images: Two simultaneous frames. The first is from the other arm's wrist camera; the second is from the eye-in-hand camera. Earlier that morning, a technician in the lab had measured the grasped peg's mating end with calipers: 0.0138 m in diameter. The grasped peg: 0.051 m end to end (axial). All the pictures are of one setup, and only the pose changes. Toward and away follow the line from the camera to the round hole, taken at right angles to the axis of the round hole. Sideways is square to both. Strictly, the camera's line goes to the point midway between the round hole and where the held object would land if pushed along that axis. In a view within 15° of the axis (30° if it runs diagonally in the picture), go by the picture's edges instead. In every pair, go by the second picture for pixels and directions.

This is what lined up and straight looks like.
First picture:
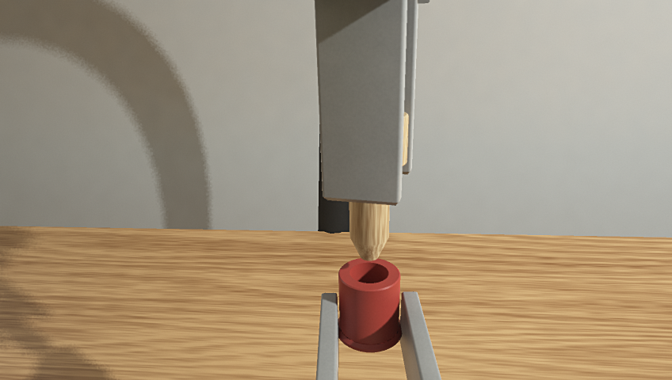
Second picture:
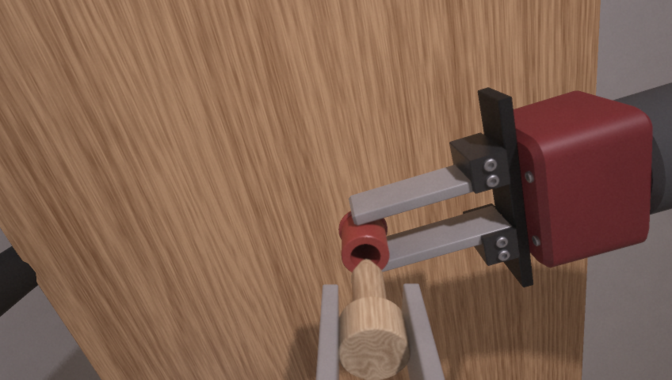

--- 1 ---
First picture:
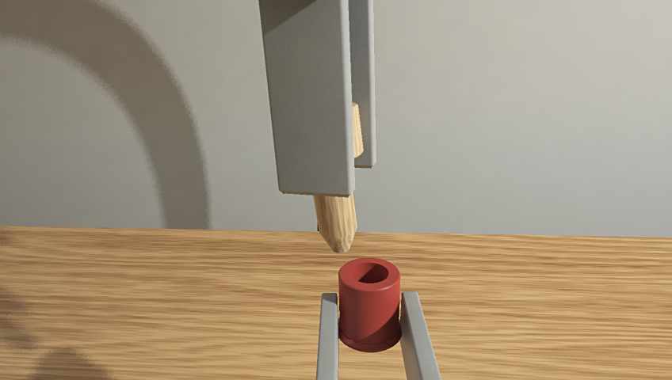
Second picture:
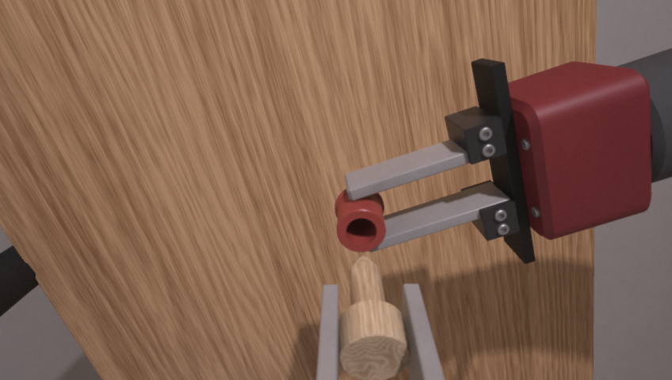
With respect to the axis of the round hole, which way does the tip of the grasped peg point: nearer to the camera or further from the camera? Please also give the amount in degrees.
6° nearer
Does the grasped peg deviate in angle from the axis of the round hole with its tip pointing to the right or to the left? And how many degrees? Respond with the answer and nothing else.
2° left
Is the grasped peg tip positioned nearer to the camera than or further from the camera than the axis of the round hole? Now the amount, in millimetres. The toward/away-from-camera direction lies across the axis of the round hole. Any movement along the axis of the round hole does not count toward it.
10 mm further
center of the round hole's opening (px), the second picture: (361, 231)

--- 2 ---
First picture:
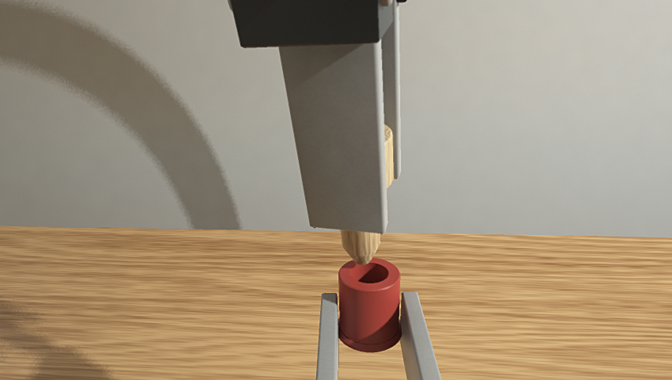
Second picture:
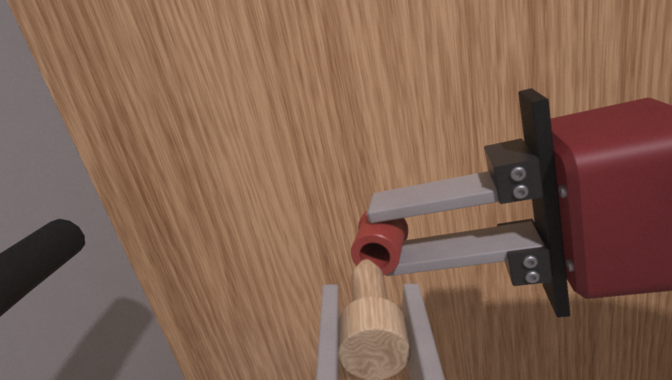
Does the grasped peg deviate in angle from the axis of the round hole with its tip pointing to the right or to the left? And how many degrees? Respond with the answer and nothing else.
14° left
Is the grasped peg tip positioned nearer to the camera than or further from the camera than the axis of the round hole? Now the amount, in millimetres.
4 mm further
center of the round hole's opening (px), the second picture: (374, 255)

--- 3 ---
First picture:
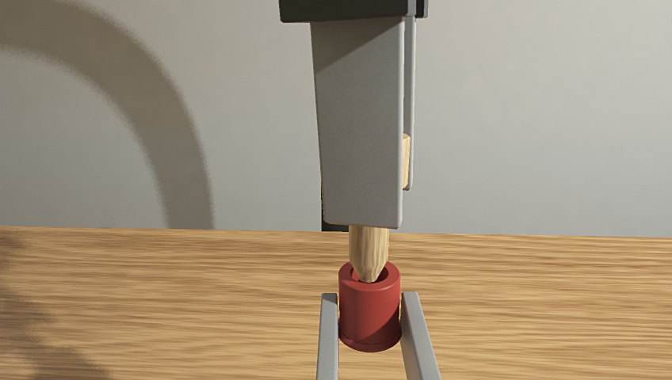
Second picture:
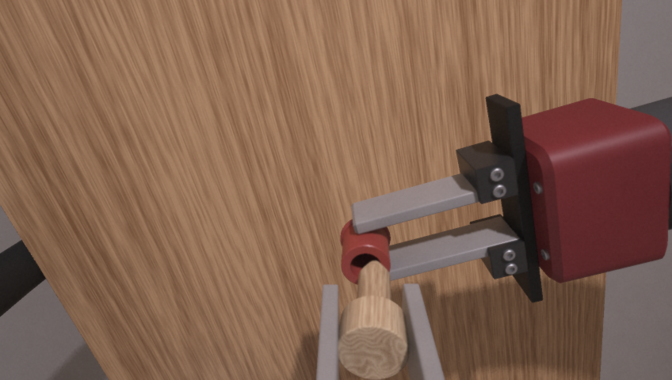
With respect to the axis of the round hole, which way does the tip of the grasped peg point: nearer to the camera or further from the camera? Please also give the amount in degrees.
1° further
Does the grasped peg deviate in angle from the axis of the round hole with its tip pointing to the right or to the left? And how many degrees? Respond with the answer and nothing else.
3° right
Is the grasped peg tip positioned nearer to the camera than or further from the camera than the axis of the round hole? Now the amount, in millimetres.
0 mm
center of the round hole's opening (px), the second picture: (365, 266)

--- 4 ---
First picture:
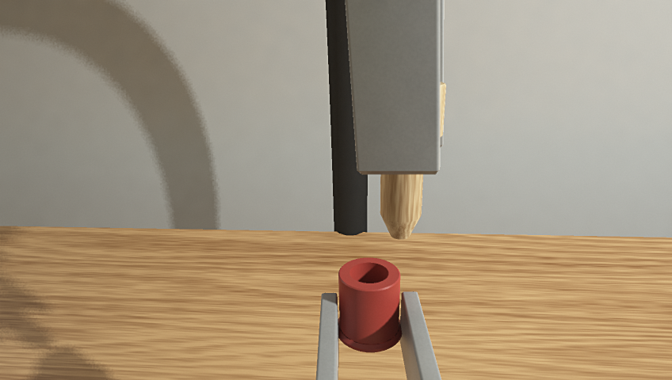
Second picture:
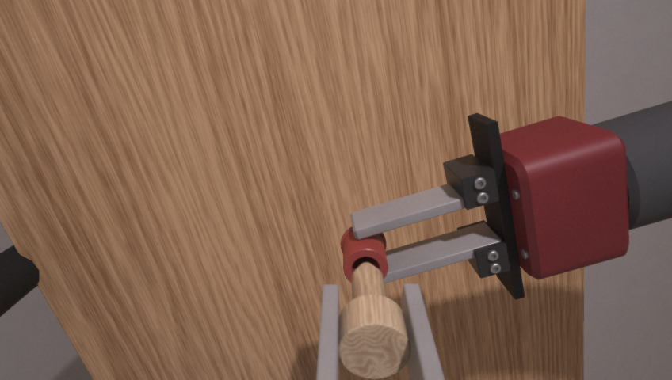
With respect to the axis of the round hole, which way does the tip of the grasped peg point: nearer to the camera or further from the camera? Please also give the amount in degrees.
0°
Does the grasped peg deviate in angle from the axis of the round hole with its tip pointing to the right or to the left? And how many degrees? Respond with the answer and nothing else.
0°
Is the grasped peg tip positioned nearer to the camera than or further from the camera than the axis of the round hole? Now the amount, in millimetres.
11 mm nearer
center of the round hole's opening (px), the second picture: (365, 268)

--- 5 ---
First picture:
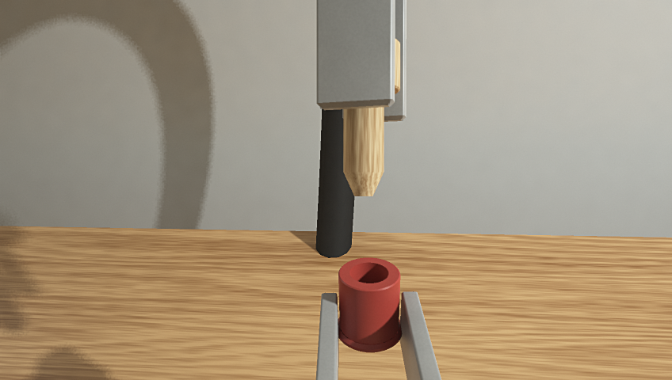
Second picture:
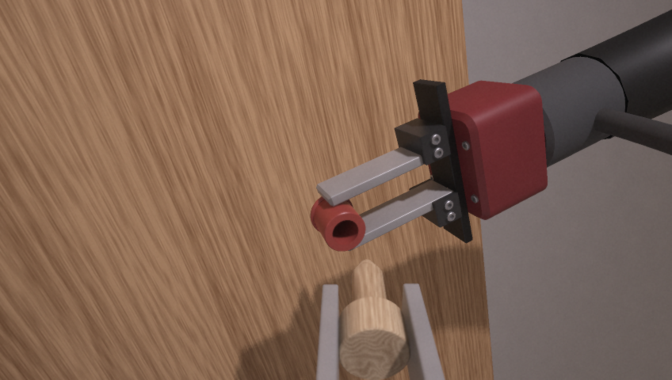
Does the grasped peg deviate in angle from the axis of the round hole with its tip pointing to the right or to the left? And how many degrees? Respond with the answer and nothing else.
17° right
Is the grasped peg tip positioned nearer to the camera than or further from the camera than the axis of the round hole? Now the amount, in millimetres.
2 mm further
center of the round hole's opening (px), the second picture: (345, 232)
